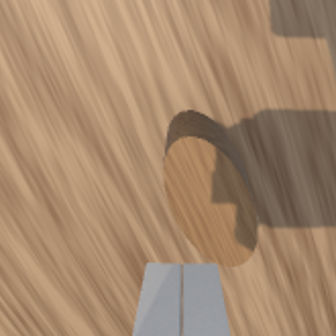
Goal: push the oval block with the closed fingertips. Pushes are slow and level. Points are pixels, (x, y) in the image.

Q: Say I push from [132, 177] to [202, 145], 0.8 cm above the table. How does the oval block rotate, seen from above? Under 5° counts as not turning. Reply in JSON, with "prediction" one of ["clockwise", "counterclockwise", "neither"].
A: {"prediction": "clockwise"}
